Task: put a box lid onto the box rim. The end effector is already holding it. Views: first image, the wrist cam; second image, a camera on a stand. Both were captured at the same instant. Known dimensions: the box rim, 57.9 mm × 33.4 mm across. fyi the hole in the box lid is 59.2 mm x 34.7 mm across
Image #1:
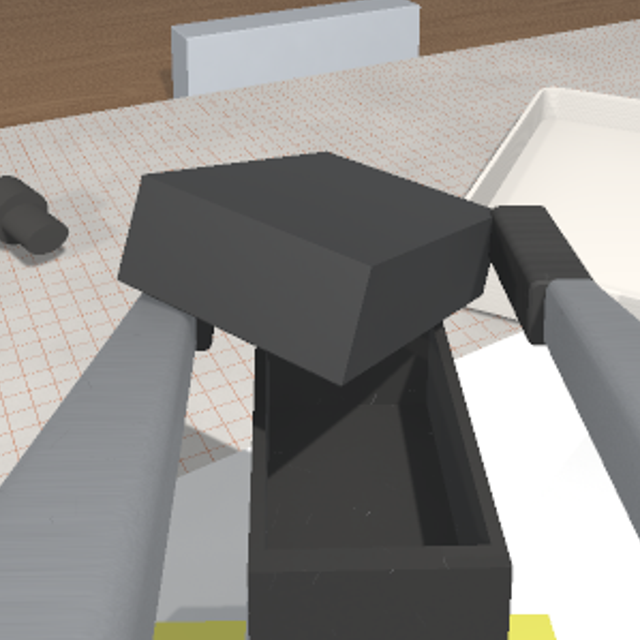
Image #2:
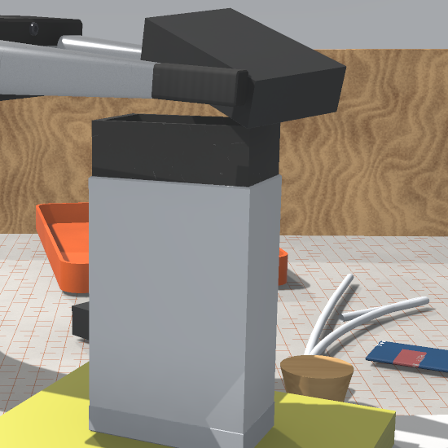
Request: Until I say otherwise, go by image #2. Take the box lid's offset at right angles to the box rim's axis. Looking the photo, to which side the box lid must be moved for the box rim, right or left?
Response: Left

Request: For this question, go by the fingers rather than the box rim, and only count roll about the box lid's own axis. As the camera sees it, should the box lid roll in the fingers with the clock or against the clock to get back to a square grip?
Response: against the clock

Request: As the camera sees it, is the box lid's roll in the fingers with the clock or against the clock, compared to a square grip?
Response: with the clock

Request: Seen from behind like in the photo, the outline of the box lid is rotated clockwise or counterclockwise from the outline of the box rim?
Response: clockwise

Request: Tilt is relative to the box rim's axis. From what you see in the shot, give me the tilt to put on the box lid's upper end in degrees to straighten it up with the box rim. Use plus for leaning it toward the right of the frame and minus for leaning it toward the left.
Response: -7°

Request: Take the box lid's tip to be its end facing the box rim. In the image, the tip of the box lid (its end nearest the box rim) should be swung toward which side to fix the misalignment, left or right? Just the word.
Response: right

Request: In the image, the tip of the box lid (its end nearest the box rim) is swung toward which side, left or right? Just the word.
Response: left

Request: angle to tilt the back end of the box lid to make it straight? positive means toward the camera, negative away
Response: -18°
